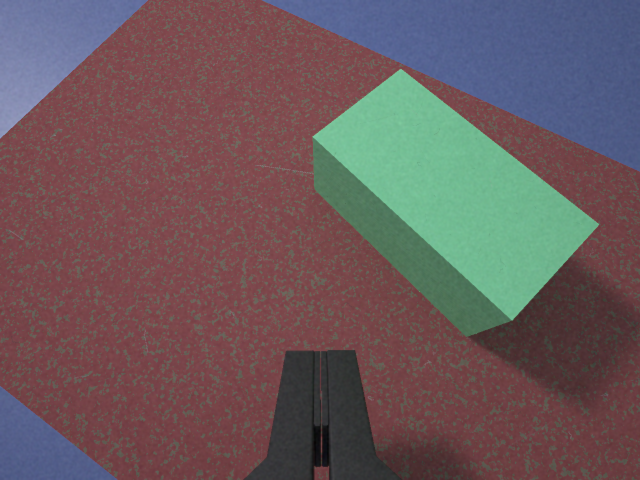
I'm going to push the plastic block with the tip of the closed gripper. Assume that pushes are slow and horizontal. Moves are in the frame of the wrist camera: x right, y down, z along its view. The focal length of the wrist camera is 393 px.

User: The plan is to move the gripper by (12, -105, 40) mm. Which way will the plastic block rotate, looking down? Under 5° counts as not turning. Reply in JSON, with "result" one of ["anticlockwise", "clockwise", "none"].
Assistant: {"result": "clockwise"}
